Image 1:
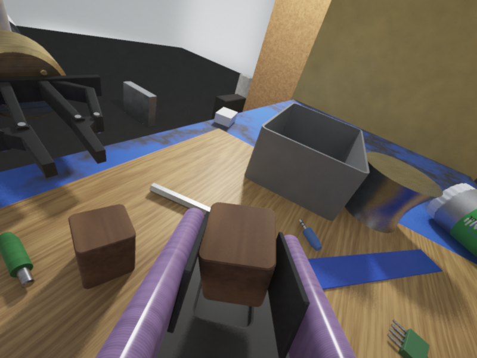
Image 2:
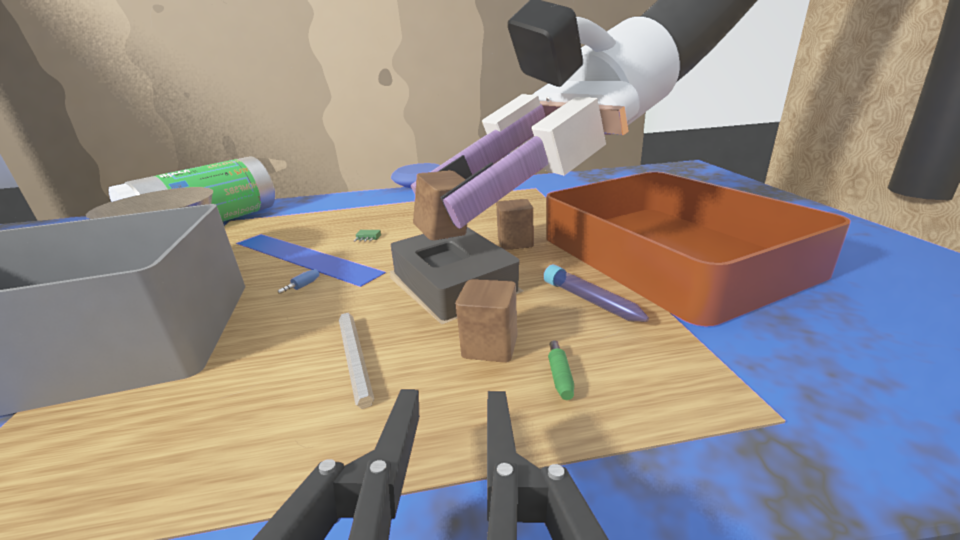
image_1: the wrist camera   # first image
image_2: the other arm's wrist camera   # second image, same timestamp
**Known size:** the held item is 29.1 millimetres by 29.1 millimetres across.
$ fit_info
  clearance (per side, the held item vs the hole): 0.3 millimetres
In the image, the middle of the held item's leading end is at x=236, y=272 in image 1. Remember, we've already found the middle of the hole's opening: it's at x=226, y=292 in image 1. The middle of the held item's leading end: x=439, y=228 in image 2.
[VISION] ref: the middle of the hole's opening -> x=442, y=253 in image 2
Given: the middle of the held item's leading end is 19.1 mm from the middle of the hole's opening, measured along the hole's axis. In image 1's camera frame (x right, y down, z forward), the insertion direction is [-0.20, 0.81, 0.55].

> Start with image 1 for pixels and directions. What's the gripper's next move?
Swing the held item's rear end 6° right and 8° farther from the camera, pivoting on its leading end. Shift the held item 1.6 mm left and 0.7 mm closer to the camera. Then push it straight in.
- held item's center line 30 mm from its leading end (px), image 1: x=239, y=239
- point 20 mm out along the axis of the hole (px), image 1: x=233, y=272
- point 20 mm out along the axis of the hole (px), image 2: x=440, y=228
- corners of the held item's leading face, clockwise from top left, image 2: x=412, y=222, x=446, y=217, x=466, y=234, x=431, y=241
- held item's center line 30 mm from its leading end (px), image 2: x=444, y=188
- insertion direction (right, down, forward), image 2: [0.02, 0.86, 0.51]
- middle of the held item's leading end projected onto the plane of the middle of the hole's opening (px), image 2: x=441, y=252
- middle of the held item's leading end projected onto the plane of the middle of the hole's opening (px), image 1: x=229, y=292
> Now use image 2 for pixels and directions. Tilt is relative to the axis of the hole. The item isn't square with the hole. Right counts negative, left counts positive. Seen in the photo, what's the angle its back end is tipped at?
-10°
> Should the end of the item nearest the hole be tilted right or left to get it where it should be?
right
